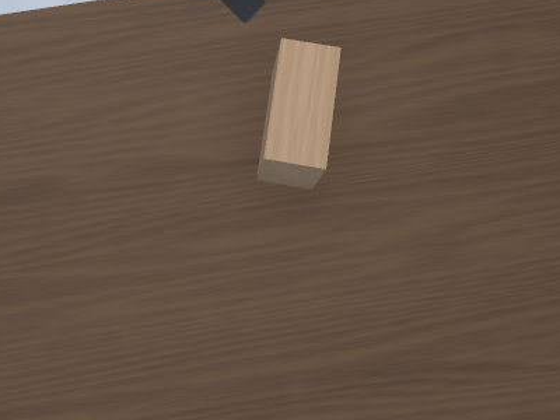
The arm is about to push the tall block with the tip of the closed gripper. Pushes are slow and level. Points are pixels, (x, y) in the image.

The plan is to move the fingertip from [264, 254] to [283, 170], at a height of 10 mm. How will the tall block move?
It slides along with almost no turn.
